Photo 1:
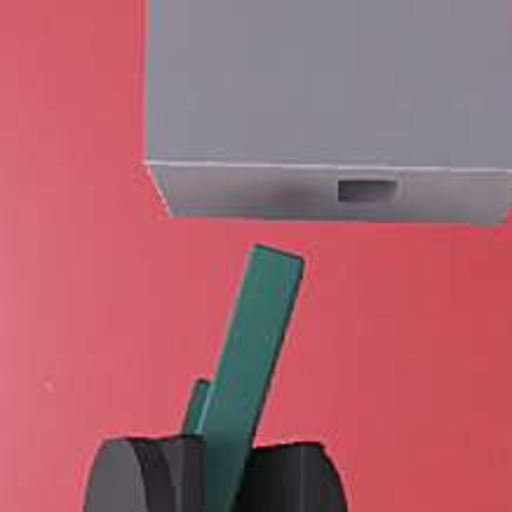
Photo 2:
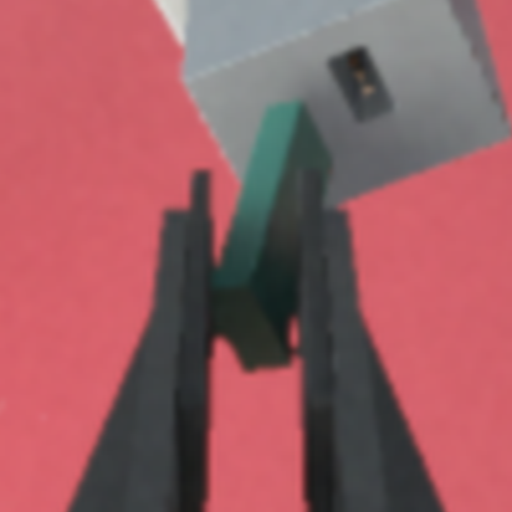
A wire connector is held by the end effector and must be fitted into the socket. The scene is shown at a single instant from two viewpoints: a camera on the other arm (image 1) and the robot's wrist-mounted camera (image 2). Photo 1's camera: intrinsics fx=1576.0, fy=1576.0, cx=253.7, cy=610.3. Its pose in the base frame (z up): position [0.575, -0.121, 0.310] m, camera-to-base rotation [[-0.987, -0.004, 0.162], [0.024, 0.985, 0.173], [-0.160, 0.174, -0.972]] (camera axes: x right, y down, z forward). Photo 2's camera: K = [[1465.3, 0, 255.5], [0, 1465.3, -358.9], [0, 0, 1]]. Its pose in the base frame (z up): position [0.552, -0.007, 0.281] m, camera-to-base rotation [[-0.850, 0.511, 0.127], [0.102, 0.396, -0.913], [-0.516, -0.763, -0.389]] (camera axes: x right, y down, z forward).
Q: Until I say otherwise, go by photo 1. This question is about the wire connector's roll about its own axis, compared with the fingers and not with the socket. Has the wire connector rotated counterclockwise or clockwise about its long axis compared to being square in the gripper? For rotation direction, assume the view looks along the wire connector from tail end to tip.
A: counterclockwise
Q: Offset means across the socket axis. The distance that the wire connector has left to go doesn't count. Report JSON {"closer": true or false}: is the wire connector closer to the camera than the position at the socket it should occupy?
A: {"closer": true}
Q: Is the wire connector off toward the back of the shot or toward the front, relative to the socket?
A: Toward the front
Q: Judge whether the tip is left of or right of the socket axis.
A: left
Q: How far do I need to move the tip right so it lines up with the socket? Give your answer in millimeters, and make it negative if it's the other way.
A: +7.0
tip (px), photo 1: [279, 257]
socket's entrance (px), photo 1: [366, 191]
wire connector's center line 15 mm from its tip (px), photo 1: [226, 433]
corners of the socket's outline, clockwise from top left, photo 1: [338, 179], [397, 180], [392, 203], [337, 202]
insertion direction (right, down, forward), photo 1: [0.03, -1.00, -0.06]
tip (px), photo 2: [300, 133]
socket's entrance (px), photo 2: [361, 84]
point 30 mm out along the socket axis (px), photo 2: [387, 287]
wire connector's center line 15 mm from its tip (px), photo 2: [269, 243]
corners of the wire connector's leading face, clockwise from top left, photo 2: [264, 104], [303, 97], [335, 162], [297, 168]
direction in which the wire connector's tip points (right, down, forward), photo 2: [0.23, -0.42, 0.88]
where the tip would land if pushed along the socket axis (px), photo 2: [298, 99]
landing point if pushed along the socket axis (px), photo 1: [281, 187]
